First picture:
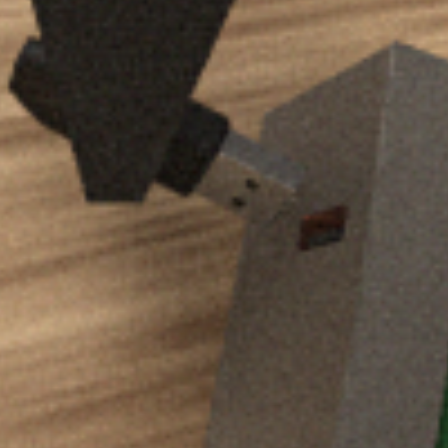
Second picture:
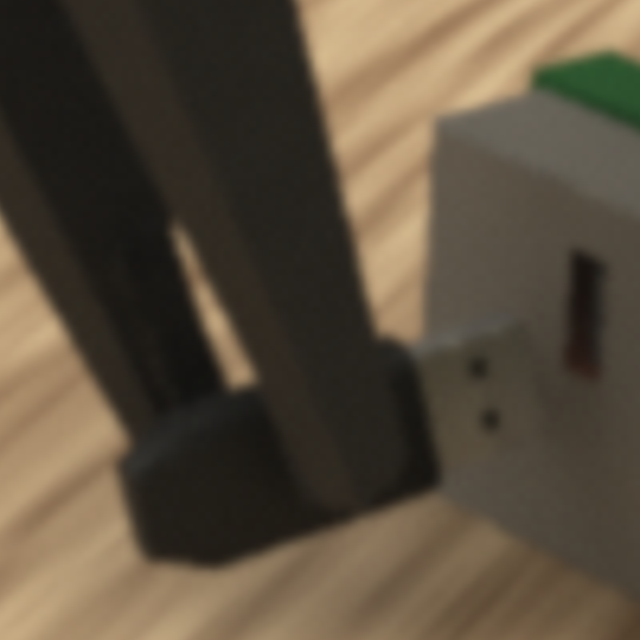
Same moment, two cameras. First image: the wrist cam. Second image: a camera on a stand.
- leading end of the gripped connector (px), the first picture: (286, 199)
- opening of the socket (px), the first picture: (322, 228)
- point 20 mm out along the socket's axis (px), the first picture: (185, 189)
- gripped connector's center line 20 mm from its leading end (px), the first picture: (157, 133)
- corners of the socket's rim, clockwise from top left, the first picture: (302, 217), (348, 202), (343, 240), (296, 253)
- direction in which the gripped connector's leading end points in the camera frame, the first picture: [0.89, 0.45, -0.05]
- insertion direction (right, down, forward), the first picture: [0.93, 0.28, 0.22]
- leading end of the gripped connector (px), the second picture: (527, 371)
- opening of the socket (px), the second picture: (585, 316)
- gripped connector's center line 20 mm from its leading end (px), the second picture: (339, 438)
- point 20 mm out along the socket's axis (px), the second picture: (424, 364)
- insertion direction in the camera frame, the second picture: [0.78, -0.23, 0.58]
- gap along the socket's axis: 3 mm
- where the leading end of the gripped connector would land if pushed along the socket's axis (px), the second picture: (549, 364)
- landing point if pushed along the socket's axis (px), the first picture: (303, 204)

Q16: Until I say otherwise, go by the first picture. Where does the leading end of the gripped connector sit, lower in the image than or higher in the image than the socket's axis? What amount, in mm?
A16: 2 mm higher

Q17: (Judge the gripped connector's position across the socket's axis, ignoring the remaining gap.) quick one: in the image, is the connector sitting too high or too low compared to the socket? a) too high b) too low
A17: a

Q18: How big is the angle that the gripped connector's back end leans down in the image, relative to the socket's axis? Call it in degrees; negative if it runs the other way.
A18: -10.5

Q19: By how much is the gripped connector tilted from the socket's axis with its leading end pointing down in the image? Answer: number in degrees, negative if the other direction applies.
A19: 10.5

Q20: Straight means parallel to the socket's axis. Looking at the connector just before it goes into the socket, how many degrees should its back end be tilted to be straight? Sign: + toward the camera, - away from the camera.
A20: +15.4°

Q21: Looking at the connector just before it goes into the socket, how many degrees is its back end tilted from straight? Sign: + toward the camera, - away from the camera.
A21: -15.4°

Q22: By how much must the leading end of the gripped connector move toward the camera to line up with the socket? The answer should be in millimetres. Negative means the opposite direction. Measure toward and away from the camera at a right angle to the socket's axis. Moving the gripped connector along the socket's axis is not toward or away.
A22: 8

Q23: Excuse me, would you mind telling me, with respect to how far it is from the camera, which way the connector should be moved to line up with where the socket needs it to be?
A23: Nearer the camera

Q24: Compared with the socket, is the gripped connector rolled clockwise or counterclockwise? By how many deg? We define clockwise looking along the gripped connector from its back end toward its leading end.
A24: 13.9° counterclockwise
